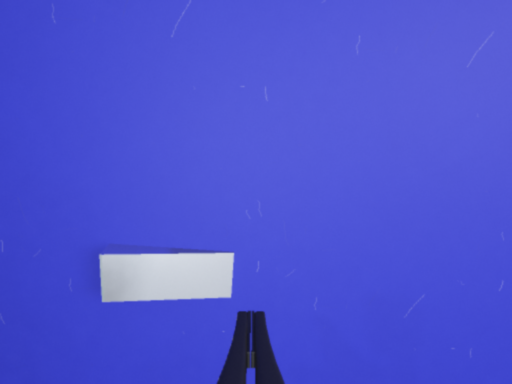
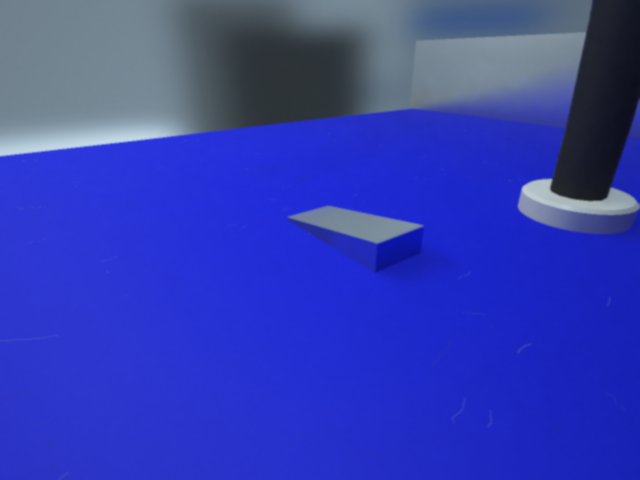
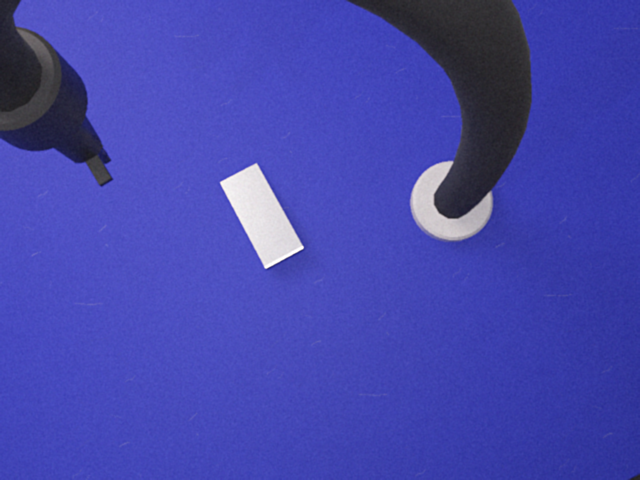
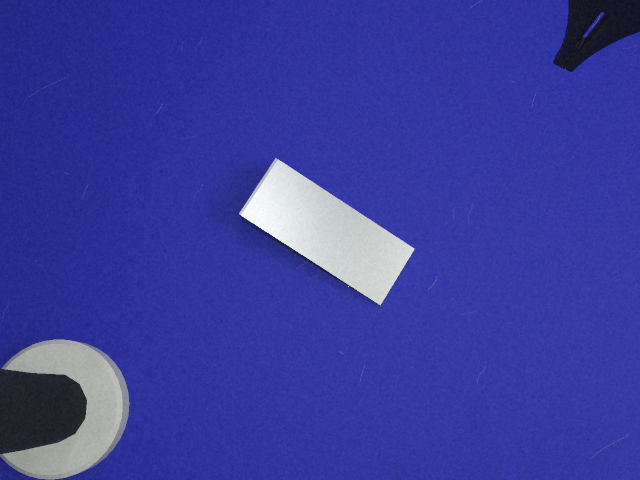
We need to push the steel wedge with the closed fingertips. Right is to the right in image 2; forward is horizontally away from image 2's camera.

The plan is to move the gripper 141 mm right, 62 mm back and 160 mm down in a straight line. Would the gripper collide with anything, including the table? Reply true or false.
false
